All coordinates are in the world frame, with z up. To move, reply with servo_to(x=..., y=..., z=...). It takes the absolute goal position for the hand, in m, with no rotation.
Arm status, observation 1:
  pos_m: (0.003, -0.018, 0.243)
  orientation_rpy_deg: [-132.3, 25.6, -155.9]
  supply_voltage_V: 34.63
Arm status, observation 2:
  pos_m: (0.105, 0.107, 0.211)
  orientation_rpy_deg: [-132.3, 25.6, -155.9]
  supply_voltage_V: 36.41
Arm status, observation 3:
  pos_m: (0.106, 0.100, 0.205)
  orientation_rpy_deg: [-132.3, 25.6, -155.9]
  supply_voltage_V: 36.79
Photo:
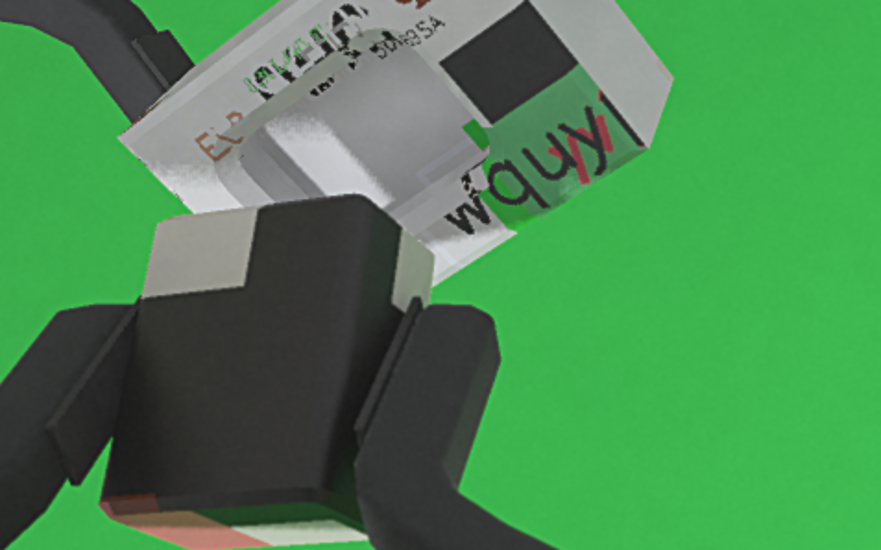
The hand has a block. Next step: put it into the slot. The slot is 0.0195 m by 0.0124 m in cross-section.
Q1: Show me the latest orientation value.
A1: [-132.3, 25.6, -155.9]
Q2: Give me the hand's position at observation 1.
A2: (0.003, -0.018, 0.243)
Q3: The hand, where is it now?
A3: (0.106, 0.100, 0.205)
